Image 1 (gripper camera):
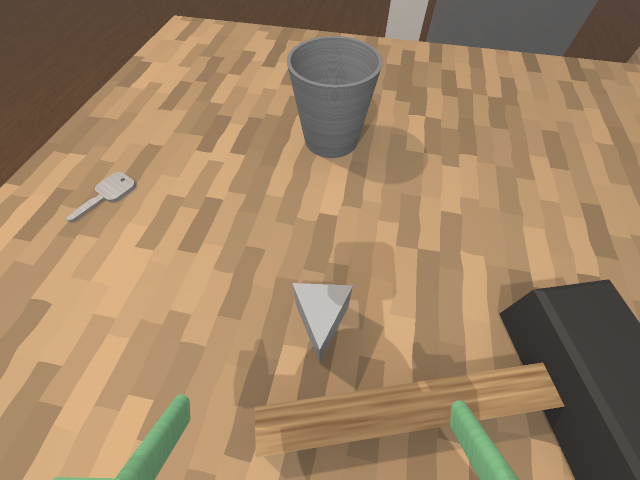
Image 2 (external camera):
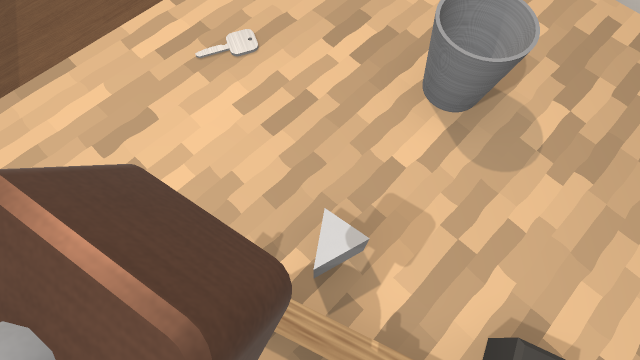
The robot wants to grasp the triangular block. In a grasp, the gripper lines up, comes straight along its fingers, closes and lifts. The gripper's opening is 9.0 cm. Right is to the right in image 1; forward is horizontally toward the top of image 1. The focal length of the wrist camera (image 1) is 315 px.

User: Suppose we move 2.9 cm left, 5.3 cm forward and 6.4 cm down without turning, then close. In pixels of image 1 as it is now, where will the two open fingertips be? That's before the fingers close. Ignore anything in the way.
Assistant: (199, 318) and (346, 321)

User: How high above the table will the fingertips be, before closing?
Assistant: 1.8 cm

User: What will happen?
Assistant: It's held firmly, and lifts cleanly.
